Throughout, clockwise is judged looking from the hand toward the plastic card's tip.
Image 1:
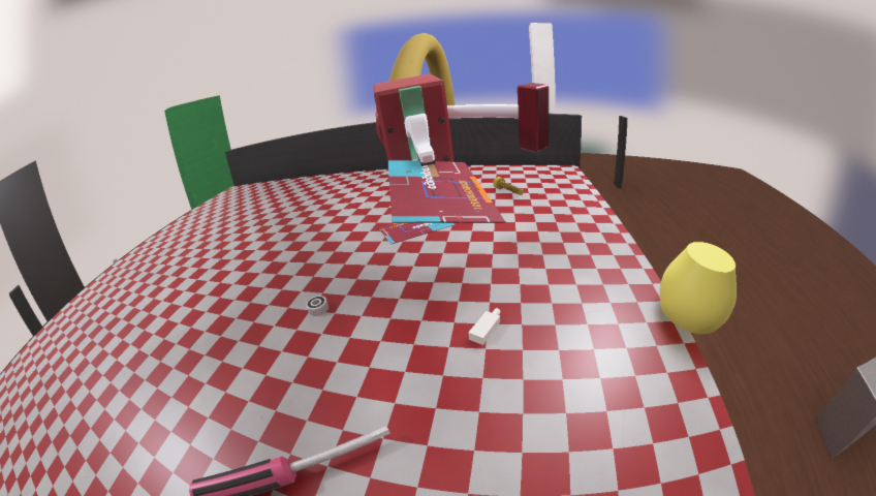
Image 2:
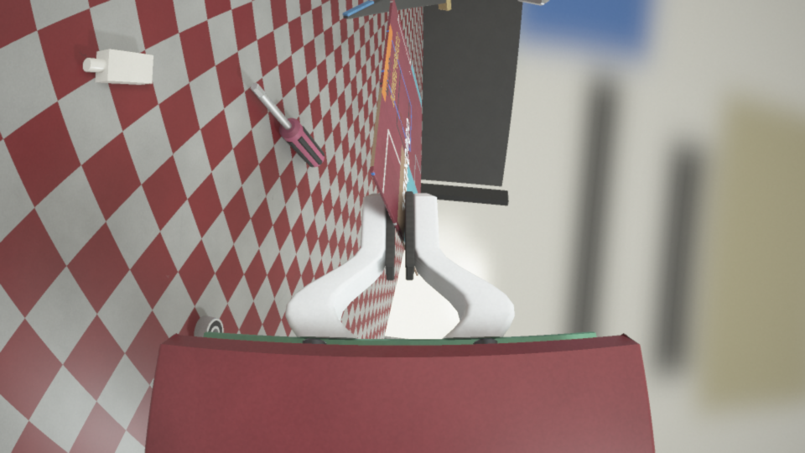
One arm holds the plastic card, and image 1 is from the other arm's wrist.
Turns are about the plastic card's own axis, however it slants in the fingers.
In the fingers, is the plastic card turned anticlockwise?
Yes

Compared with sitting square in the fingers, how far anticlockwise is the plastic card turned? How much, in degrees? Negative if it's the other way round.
13
